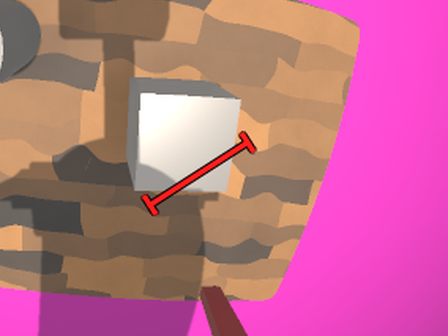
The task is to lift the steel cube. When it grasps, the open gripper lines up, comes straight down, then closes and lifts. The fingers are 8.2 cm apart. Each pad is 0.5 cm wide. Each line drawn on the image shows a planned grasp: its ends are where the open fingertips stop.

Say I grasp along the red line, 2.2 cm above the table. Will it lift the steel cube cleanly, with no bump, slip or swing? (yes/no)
no
